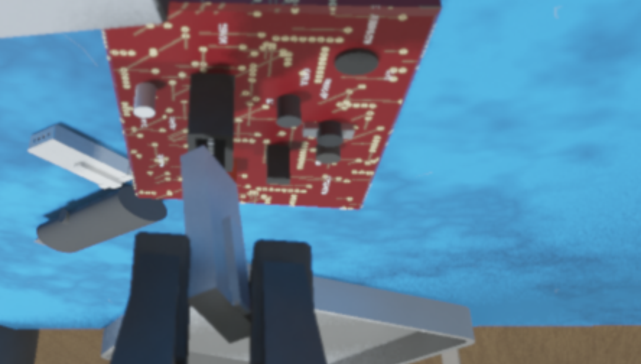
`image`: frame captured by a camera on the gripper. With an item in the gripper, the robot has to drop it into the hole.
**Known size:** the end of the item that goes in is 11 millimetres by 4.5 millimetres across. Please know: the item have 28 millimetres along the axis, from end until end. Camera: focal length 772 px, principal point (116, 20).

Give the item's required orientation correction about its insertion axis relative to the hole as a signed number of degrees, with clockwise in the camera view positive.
29.7°
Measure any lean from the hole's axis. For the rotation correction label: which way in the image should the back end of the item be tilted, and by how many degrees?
Left, 5.5°
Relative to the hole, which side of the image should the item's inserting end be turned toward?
Right
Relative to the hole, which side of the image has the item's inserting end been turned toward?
Left
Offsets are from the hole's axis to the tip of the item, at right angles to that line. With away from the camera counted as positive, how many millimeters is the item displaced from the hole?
-4.7 mm
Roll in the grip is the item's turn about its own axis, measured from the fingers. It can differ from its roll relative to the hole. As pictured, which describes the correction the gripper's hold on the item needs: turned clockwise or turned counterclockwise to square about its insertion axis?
It needs to be turned clockwise.
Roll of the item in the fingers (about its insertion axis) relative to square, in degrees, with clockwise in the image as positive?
-30.7°
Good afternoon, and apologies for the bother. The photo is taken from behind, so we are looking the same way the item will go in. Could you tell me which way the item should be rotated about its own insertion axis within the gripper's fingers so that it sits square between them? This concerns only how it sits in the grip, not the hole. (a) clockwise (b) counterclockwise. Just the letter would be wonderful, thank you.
a
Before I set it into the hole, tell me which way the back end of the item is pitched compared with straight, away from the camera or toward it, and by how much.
Toward the camera by 19.7°
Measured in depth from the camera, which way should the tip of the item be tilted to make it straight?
Toward the camera
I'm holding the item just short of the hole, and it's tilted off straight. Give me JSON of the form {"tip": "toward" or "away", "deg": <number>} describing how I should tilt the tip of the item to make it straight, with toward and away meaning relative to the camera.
{"tip": "toward", "deg": 19.7}
